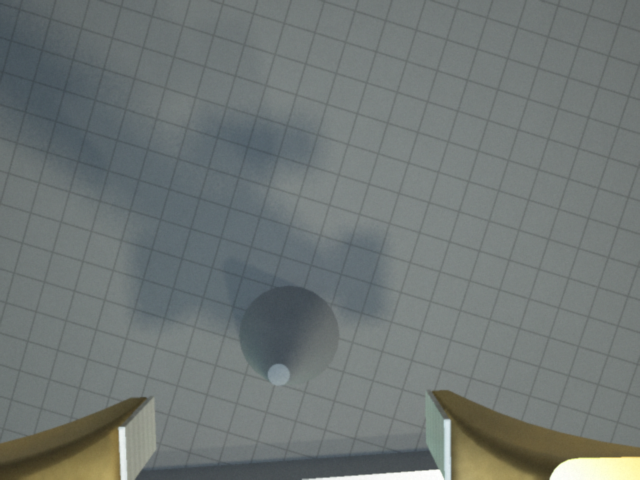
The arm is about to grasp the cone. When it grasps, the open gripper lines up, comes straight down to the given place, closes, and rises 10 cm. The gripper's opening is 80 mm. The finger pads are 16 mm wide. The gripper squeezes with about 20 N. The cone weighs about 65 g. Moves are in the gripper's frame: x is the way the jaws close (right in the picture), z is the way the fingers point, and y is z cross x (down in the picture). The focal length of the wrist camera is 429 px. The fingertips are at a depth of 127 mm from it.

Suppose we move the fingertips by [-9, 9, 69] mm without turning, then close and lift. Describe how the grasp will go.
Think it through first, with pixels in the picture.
Open fingertips: [193, 371] and [368, 367]
Their height above the table: 59 mm
Way in: clear.
The fingers overlap it by 6 mm from their tips.
Width at the pads: 13 mm
Once gripped, the pads press on it about 20° from head-on.
Weight: about 65 g
Center of mass: [286, 344], 0 mm horizontally from the middle of where it's gripped
The pads can hold that.
Answer: It's held firmly, and lifts cleanly.
